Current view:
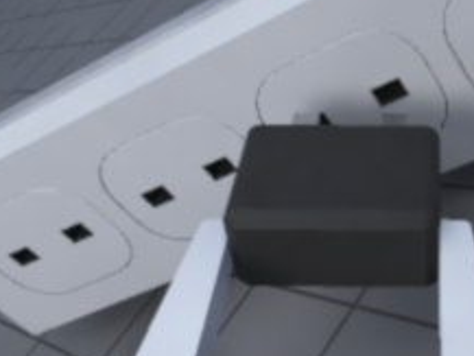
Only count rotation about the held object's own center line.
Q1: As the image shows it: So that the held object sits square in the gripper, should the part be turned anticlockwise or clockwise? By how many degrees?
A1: 0.0°

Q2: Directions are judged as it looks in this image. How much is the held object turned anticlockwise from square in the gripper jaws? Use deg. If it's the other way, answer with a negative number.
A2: 0.0
